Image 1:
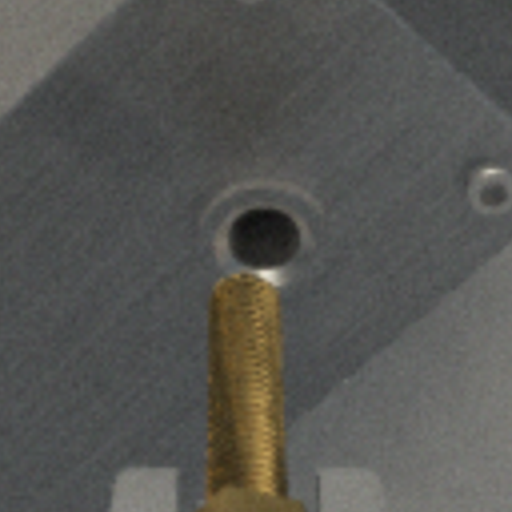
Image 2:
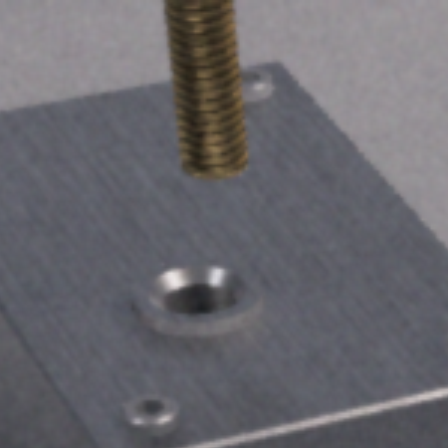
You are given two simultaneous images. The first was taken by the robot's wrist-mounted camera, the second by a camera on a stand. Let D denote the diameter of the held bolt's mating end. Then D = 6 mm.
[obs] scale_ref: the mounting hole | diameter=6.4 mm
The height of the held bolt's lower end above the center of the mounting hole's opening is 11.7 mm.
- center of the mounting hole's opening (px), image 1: (263,245)
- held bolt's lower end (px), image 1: (244,301)
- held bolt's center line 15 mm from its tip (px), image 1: (245,411)
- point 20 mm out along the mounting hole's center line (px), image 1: (265,381)
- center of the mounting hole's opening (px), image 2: (197,290)
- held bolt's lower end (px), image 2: (214,165)
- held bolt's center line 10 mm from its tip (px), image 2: (204,58)
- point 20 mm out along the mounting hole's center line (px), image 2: (176,80)
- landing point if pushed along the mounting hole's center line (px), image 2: (225,285)
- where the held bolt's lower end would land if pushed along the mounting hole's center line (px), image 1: (244,226)

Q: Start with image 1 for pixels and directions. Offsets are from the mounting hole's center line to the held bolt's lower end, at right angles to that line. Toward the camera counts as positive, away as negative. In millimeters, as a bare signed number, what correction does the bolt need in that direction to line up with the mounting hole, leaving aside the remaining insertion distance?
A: -1.9

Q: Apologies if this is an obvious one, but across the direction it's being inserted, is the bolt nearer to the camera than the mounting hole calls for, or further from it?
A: nearer
